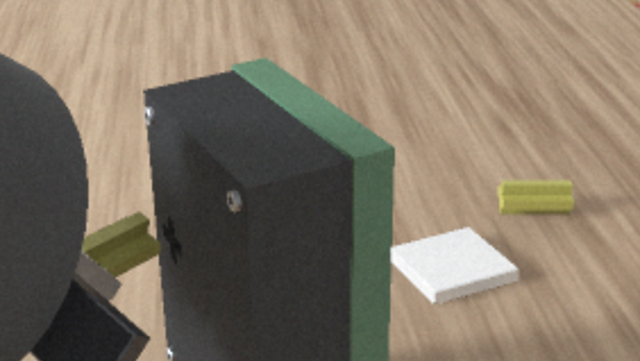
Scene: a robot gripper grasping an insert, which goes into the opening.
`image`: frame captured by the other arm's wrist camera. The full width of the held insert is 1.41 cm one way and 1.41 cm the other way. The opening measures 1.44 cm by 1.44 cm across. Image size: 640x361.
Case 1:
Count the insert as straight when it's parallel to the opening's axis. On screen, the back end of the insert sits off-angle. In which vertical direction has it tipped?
Down
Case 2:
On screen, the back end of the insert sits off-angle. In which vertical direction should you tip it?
Up
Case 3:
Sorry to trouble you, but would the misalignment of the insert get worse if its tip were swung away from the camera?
Yes
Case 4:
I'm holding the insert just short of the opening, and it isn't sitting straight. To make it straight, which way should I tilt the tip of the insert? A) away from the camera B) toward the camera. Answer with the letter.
B
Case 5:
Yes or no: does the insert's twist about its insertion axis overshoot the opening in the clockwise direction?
Yes
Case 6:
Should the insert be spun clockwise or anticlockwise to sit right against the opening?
anticlockwise
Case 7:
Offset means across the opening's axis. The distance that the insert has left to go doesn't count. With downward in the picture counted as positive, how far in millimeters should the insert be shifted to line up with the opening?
+3.6 mm
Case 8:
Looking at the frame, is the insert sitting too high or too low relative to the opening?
Too high
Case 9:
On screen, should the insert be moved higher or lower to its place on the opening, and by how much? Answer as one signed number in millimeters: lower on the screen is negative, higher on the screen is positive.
-3.6 mm
